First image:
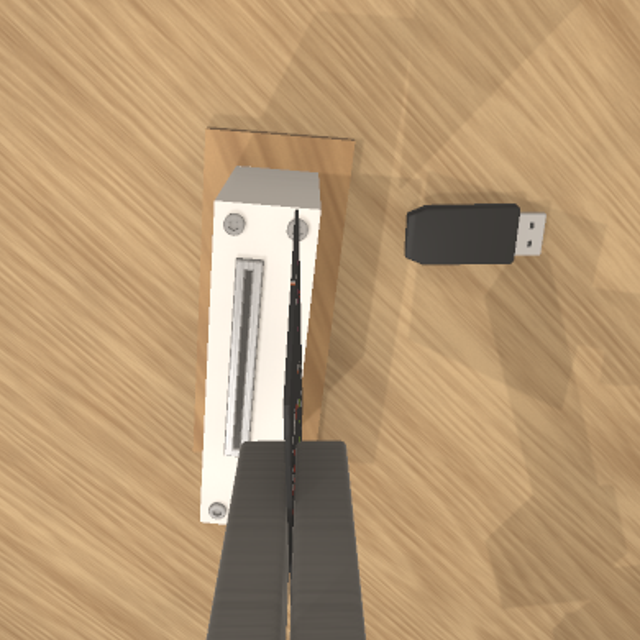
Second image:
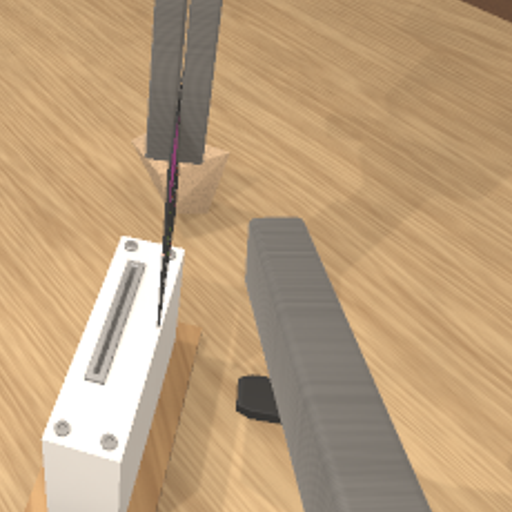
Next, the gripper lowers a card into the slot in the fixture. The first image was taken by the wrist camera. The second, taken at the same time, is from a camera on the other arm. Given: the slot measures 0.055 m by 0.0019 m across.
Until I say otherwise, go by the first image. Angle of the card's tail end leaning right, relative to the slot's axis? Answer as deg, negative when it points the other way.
1
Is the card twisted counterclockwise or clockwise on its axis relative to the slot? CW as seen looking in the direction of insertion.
counterclockwise
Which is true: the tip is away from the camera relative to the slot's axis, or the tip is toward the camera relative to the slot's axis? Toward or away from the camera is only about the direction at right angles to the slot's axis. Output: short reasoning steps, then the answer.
The first image: tip at (299, 312), slot at (242, 365)
The second image: tip at (166, 269), slot at (116, 315)
Let g be the gap along the axis, d the offset away from the first image's camera, and s the offset to the right in the first image
s ≈ 13.3 mm
In the first image it looks -16.5 mm out along the axis: 0.41 g + 0.91 d - 0.07 s = -16.5
In the second image it looks 18.5 mm out along the axis: 0.63 g - 0.74 d - 0.23 s = 18.5
Solving: g = 9.2 mm, d = -21.3 mm
Answer: toward
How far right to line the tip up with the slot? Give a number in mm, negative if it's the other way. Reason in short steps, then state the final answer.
Tip at (299, 312), slot at (242, 365)
Gap along the axis ≈ 9.3 mm
Pushed straight in, it lands at (299, 300)
Its miss has a component of 48.0 px right
Scale that way ≈ 3.62 px/mm
Offset = 48.0 / 3.62 = 13.3 mm
Answer: -13.3
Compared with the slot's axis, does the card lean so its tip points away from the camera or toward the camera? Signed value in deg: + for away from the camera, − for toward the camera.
-6
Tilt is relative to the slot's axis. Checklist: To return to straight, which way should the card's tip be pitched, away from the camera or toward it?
The tip should be pitched 6° away from the camera.
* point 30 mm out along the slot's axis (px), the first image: (231, 414)
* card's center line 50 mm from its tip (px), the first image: (295, 421)
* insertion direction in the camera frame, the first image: [0.08, -0.44, 0.89]
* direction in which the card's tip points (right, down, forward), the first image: [0.07, -0.54, 0.84]
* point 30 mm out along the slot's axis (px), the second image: (118, 261)
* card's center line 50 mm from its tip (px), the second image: (173, 182)
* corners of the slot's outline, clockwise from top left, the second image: (132, 265), (136, 266), (99, 372), (94, 371)
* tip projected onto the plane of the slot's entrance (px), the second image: (165, 285)
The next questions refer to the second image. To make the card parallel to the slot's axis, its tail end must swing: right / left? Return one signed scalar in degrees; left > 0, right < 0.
-1
